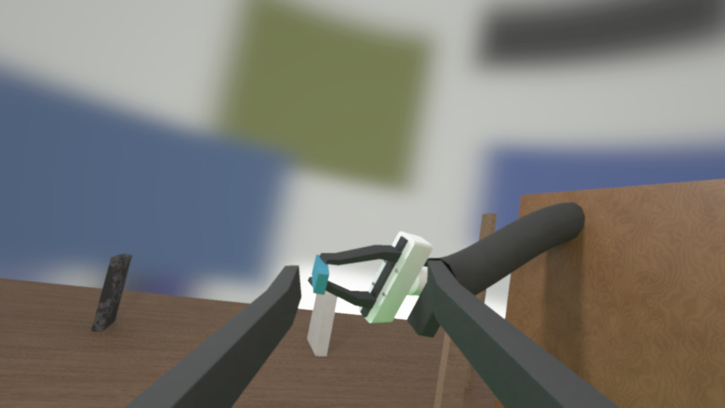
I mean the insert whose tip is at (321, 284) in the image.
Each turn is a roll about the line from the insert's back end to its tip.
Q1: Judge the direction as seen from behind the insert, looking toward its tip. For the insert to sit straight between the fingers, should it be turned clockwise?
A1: no
